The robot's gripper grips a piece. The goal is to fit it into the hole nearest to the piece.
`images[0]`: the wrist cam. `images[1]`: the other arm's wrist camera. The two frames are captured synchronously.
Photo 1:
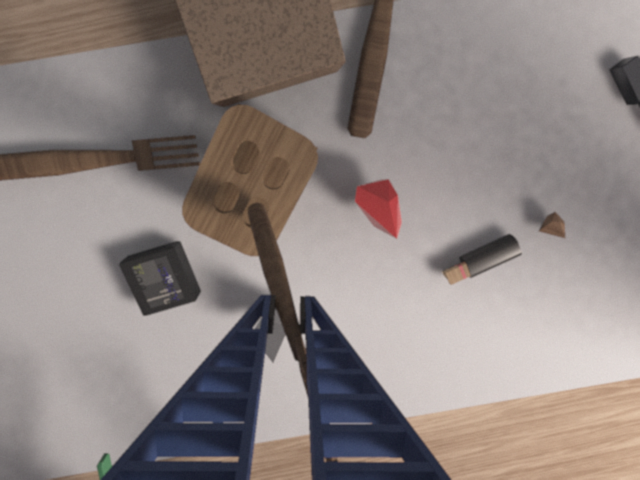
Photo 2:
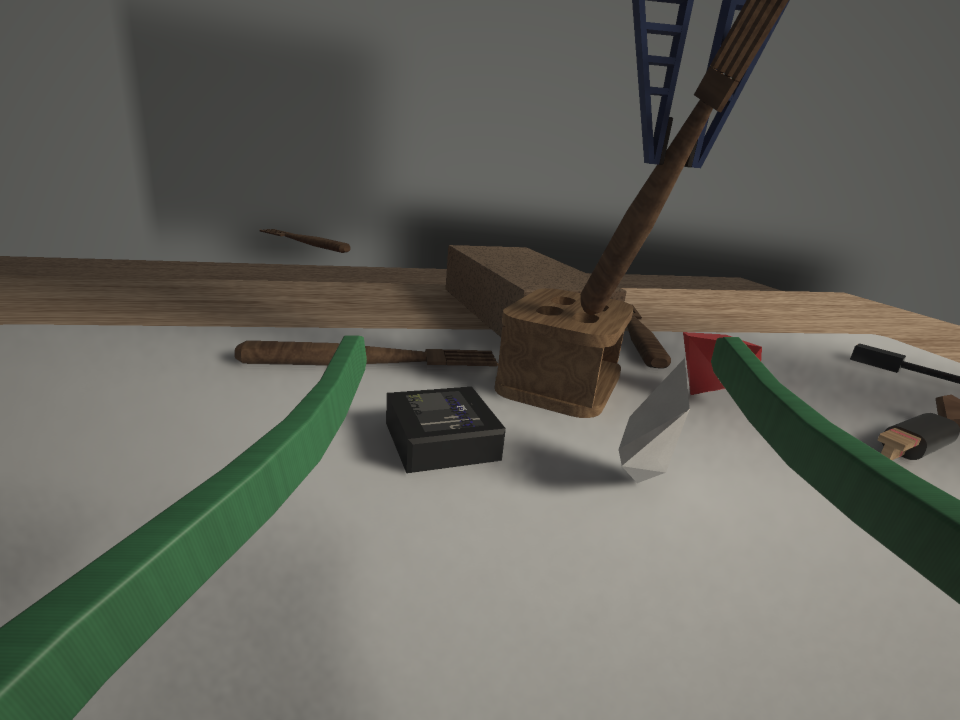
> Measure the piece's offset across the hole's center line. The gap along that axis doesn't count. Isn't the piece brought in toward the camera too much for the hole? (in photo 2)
No
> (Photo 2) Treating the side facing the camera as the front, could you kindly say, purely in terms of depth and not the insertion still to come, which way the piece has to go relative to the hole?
Toward the front
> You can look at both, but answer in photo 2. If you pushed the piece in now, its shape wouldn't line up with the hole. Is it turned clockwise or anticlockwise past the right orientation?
It's turned anticlockwise past it.
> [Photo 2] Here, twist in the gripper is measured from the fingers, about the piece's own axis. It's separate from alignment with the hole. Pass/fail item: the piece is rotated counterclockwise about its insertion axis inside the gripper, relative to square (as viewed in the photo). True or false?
True
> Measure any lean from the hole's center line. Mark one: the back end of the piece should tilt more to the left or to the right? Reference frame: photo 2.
left
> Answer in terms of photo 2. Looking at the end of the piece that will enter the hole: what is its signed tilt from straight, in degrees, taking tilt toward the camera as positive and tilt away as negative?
-14°
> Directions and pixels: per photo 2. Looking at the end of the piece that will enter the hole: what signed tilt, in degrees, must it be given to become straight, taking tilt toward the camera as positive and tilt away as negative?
14°
